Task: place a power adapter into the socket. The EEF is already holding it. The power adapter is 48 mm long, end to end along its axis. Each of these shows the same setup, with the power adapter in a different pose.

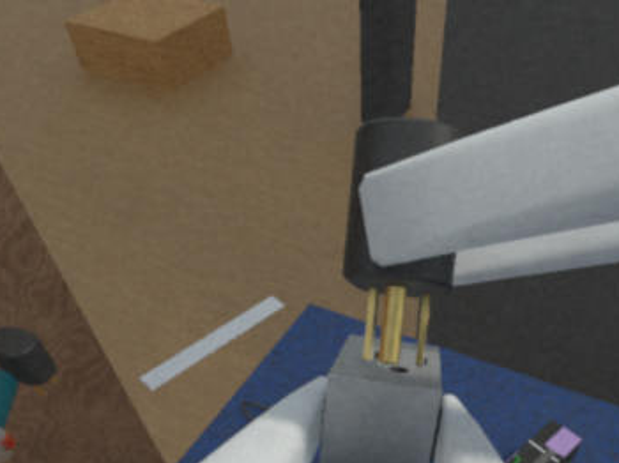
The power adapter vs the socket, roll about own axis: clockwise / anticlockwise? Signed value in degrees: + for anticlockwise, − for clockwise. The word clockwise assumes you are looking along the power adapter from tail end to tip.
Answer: -4
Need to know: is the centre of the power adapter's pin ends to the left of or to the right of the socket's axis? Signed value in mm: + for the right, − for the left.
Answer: -2
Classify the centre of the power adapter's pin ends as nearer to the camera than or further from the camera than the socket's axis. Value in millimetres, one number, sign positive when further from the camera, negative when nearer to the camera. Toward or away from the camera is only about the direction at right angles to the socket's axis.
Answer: -20
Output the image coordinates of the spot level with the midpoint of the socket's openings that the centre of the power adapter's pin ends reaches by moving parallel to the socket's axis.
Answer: (388, 385)

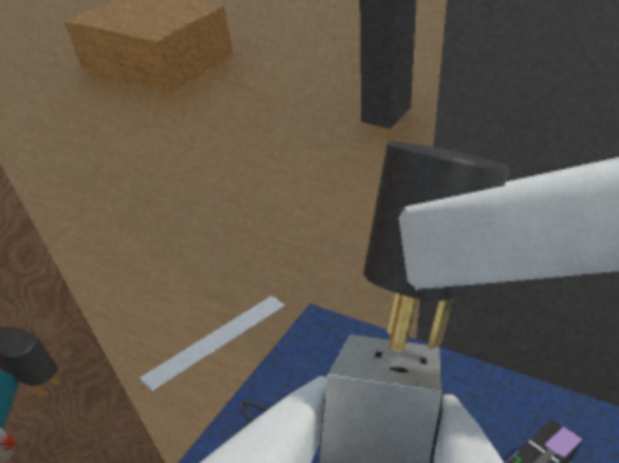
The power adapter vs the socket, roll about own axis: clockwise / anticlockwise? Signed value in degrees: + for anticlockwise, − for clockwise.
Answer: -23
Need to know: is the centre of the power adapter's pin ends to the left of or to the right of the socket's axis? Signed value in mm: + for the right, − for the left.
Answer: +1
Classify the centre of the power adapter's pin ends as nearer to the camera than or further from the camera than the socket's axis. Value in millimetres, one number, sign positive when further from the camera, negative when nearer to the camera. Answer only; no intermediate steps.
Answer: +3
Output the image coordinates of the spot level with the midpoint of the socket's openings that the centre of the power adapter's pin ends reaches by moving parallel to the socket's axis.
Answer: (403, 360)

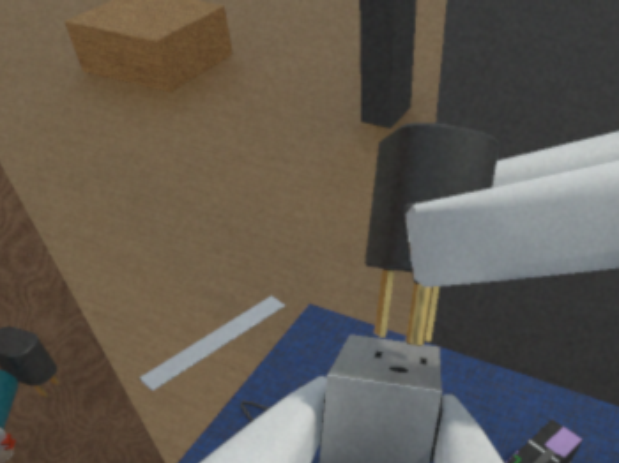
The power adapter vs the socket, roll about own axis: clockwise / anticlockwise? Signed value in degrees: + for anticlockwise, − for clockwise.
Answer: +19
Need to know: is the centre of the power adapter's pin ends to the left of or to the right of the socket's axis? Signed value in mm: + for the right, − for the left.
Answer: +1
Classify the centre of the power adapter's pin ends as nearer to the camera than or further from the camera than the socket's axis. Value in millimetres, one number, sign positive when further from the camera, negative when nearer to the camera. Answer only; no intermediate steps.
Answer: -3
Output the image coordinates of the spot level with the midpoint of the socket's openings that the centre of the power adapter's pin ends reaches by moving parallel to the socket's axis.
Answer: (403, 366)

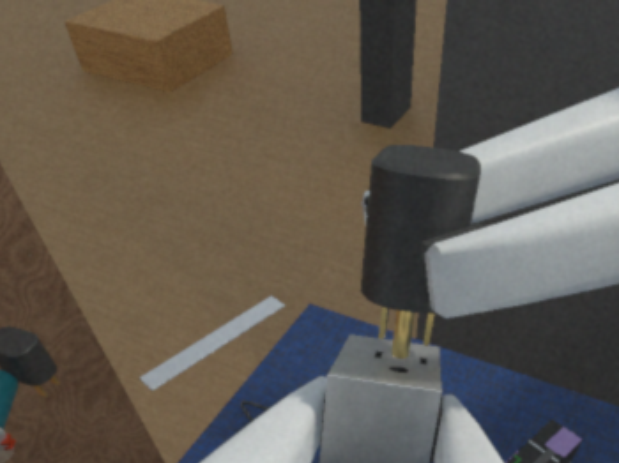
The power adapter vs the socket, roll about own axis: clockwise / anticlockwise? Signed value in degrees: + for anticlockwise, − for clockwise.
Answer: -3
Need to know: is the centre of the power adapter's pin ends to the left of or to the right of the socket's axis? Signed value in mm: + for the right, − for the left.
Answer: 0
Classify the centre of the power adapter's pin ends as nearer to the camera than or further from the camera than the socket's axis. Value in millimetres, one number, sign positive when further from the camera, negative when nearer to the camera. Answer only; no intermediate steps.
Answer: +5
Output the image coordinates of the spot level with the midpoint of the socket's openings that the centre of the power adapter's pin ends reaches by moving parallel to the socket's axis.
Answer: (400, 358)

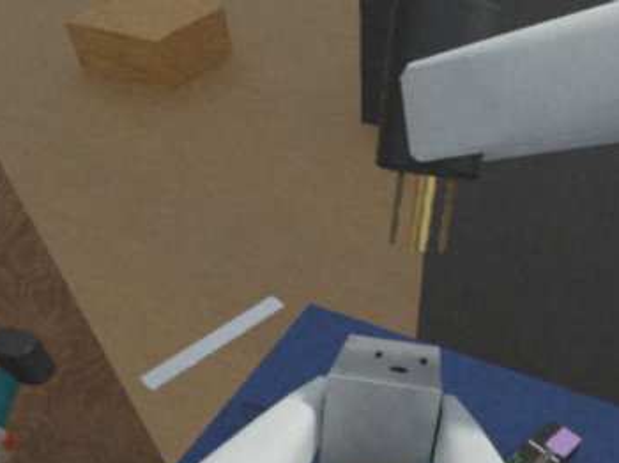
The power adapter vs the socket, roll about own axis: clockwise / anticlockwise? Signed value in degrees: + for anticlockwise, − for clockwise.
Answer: 0
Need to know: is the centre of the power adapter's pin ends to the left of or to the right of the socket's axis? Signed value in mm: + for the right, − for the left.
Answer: 0
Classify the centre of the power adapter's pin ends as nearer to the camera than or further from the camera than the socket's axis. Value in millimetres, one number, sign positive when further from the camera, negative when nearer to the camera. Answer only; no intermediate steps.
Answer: 0
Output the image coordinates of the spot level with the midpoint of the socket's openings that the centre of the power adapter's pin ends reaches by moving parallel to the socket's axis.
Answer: (400, 363)

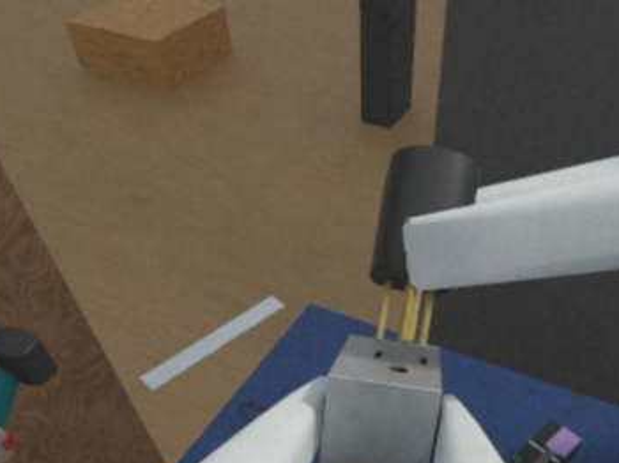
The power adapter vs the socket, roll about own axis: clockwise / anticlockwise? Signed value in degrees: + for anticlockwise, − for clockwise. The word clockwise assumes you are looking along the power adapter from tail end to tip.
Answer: +8
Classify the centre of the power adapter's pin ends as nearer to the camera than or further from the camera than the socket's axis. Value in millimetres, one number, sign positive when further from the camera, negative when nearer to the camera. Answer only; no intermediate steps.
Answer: +9
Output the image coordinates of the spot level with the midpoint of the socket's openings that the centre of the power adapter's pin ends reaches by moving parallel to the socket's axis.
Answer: (400, 353)

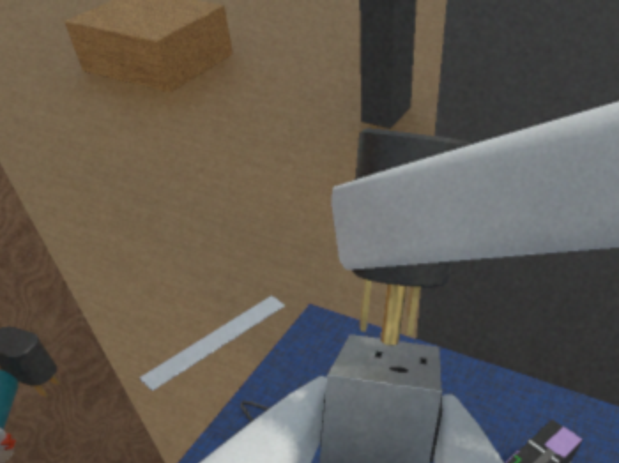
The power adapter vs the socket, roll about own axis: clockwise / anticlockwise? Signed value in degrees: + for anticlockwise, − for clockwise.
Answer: +10
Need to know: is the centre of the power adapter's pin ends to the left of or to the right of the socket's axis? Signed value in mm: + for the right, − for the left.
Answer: -4
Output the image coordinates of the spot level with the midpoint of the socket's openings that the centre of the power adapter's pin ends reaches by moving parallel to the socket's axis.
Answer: (384, 361)

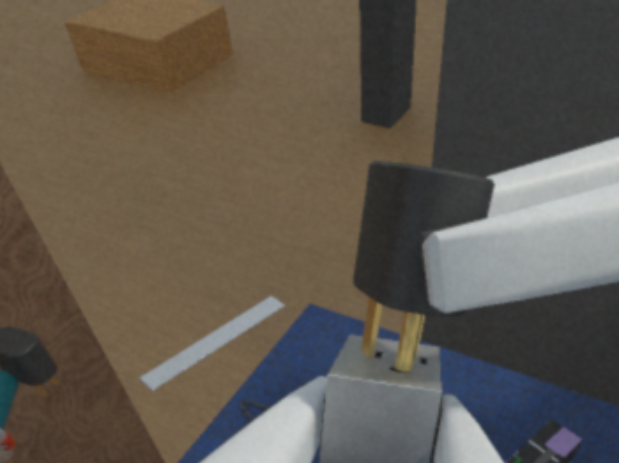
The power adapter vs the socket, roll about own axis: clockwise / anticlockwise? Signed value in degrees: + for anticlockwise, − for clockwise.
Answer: +25
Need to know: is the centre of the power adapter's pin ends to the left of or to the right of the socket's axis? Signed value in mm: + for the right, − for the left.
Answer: -1
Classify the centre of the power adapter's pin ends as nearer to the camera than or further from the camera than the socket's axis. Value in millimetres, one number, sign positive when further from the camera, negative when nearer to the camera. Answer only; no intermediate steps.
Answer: -1
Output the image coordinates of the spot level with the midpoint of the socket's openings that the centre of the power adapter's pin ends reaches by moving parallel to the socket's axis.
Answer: (394, 363)
